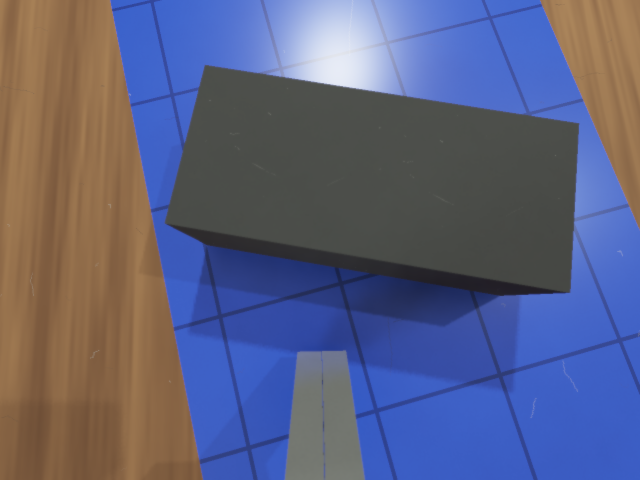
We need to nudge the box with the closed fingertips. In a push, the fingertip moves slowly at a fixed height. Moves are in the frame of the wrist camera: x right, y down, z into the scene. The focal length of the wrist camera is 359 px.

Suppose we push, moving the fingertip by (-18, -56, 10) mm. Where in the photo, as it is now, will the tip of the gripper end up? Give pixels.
(277, 219)

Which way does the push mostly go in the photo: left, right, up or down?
up

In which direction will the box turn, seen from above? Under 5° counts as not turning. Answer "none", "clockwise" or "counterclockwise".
clockwise
